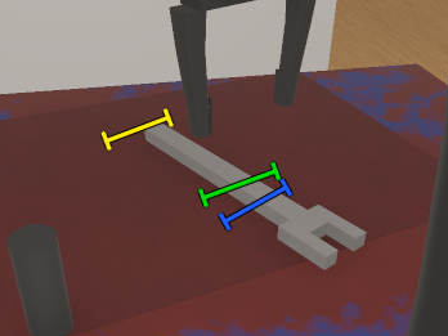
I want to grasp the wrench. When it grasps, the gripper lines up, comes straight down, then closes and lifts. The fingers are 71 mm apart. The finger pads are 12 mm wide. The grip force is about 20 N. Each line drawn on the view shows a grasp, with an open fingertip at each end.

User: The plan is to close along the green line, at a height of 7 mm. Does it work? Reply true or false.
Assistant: true
